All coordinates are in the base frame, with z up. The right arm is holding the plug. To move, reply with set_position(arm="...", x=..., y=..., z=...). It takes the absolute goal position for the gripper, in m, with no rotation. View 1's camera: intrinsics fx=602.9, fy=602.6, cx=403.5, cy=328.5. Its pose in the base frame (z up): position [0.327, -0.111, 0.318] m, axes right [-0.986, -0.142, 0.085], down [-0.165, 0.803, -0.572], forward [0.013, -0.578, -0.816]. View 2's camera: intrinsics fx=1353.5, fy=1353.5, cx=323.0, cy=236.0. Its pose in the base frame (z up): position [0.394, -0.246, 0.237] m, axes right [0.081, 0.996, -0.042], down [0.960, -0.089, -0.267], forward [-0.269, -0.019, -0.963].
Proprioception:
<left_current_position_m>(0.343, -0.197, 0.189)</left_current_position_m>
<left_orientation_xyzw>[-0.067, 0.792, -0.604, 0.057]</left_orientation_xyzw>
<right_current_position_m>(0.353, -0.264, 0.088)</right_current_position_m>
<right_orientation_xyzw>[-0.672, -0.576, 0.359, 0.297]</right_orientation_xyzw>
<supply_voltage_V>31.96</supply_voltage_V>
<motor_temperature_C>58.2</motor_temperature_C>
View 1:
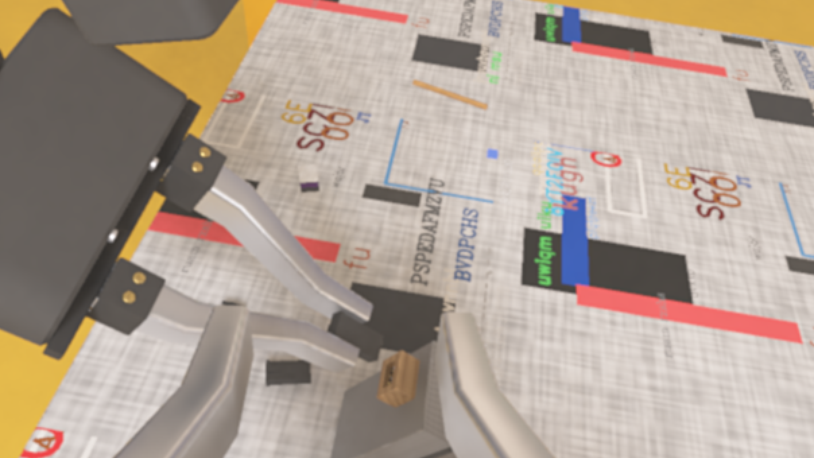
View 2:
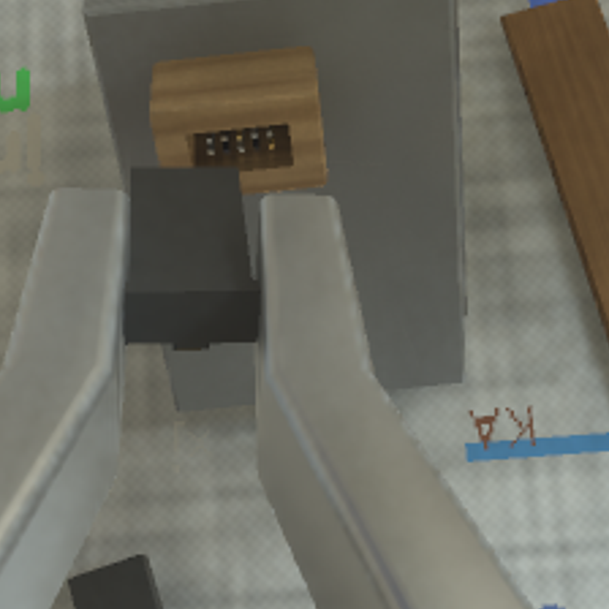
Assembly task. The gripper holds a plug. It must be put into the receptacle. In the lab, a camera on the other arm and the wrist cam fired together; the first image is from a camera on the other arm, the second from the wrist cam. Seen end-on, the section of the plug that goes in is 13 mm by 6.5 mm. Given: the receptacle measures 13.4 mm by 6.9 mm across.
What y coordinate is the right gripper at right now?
-0.264
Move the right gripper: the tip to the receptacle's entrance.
set_position(arm="right", x=0.345, y=-0.257, z=0.079)
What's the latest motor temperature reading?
58.2 C
